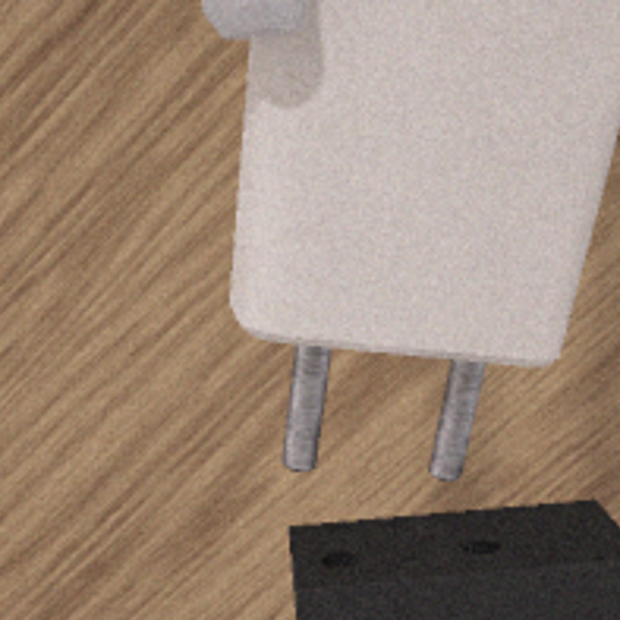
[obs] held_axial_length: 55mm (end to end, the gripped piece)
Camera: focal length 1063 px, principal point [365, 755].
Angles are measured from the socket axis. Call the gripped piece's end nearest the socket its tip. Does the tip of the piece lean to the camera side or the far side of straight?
It leans to the far side, by 3°.
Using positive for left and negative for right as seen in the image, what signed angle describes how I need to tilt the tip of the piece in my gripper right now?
-12°
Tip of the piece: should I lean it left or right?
Right.
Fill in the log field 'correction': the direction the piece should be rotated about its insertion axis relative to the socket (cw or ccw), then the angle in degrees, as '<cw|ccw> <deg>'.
cw 6
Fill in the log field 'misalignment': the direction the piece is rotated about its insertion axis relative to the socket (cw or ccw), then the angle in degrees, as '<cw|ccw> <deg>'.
ccw 6
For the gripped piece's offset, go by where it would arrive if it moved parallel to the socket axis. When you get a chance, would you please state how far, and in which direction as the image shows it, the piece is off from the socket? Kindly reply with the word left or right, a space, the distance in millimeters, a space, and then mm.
left 5 mm
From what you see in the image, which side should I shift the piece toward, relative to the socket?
The right
